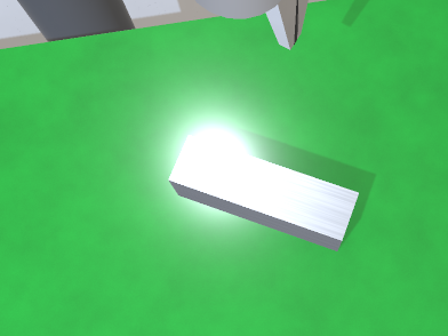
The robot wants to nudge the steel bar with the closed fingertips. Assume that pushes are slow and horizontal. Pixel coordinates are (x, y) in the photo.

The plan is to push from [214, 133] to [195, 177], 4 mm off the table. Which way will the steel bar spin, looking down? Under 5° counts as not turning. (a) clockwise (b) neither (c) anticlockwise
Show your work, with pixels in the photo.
In the photo, it goes mostly down.
The center of mass is at [264, 194]. Projected to the push's height, it's at [265, 199].
The push's line passes left of the center of mass.
Pushing down, left of the center of mass, turns it counterclockwise.
Answer: c
